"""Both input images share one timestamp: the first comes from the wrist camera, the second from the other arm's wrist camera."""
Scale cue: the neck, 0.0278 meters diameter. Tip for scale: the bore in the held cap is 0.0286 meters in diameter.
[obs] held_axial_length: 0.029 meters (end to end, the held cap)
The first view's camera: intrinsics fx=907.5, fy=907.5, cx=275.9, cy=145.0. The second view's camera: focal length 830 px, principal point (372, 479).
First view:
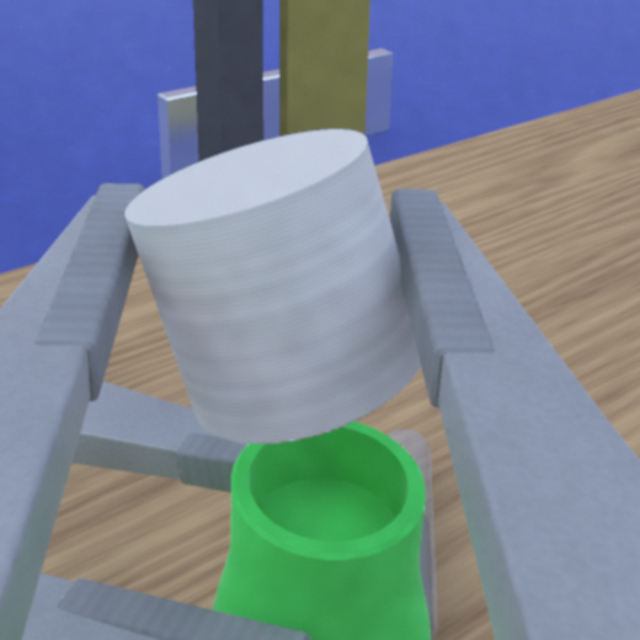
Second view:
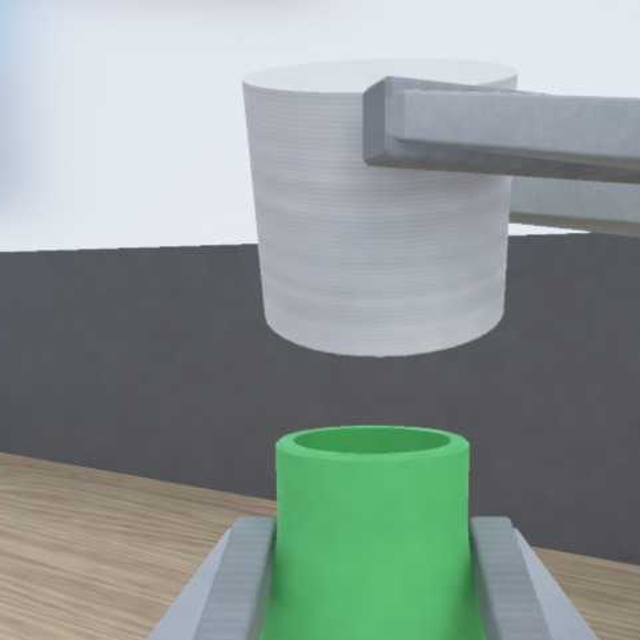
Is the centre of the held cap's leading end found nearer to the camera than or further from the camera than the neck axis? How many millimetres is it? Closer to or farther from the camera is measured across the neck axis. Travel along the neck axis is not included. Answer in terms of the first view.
nearer, 0.5 mm
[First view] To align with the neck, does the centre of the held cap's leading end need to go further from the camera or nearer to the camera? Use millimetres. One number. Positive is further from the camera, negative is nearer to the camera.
0.5
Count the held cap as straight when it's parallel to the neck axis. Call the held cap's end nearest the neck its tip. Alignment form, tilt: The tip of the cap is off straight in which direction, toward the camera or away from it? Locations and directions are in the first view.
The tip is off straight by 8° toward the camera.
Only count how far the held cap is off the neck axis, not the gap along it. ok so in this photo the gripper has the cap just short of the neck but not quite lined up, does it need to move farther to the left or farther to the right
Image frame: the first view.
farther to the right
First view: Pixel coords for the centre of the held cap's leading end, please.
(308, 373)
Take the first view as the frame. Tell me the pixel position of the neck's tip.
(328, 478)
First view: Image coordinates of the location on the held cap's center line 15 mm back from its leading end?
(277, 272)
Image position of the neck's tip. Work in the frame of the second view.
(372, 439)
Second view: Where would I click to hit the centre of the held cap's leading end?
(384, 309)
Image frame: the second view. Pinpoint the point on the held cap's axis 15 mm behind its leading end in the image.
(381, 196)
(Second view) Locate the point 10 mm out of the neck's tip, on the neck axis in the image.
(372, 369)
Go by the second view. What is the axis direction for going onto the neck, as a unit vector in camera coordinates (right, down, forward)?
[0.00, 0.98, 0.21]
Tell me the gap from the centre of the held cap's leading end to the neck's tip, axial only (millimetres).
18.4 mm
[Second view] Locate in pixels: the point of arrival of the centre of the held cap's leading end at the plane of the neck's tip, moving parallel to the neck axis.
(383, 442)
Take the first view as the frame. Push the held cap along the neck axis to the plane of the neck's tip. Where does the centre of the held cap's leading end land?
(304, 479)
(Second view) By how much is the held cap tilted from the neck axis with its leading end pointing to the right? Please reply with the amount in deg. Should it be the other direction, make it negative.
1
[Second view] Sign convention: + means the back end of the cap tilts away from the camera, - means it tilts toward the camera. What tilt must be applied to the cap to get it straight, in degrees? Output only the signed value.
+20
